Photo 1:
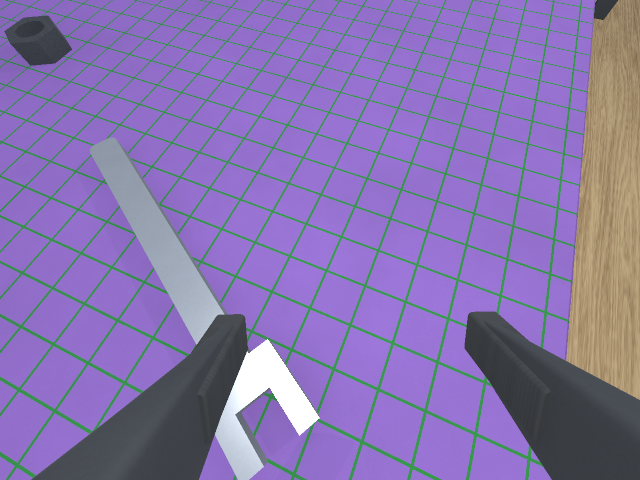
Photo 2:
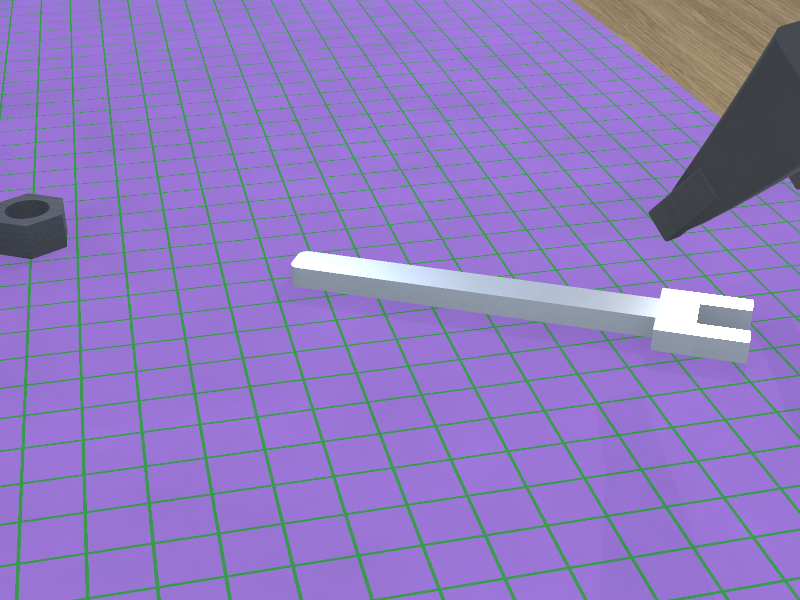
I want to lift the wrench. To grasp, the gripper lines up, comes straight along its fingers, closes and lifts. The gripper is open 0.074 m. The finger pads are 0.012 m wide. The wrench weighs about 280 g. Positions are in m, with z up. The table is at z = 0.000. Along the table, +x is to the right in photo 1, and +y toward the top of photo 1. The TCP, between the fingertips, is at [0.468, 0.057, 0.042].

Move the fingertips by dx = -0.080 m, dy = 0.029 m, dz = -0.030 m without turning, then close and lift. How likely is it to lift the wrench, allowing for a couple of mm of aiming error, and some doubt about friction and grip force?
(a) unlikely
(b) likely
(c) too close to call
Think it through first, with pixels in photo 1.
Open fingertips: [101, 279] and [256, 278]
Their height above the table: 0.012 m
Way in: clear.
The fingers overlap it by 0.002 m from their tips.
They meet a corner or a slope.
That's too steep for friction to hold.
Answer: a

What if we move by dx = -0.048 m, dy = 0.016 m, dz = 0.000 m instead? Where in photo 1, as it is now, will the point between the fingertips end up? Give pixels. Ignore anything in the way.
[221, 286]

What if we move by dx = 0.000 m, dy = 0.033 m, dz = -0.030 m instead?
[346, 269]
